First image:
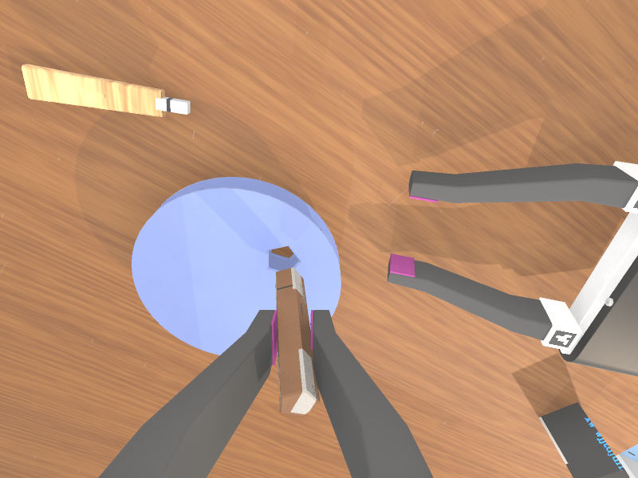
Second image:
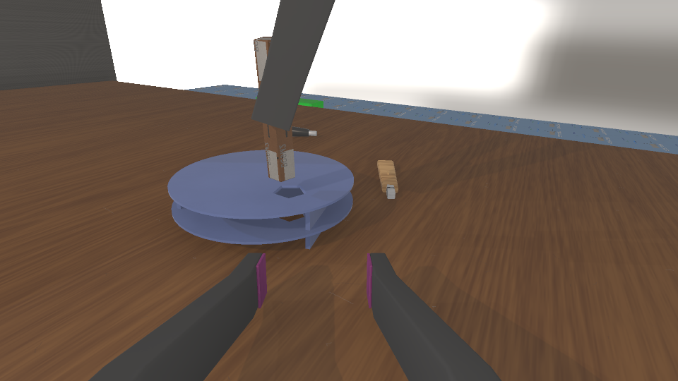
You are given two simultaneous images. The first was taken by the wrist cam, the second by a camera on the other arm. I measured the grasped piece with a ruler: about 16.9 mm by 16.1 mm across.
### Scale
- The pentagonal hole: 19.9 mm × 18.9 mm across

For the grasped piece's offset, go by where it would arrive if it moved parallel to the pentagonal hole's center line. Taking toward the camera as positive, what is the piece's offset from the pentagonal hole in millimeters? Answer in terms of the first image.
-3.7 mm
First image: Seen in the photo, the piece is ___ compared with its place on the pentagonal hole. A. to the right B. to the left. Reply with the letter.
A
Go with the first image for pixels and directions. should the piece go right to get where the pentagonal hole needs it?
no
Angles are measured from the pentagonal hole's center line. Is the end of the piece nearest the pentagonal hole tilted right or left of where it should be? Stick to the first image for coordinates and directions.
left
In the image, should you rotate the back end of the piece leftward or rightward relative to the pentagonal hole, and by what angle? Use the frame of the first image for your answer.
Leftward, 7°
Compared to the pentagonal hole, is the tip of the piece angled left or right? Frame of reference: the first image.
Left.
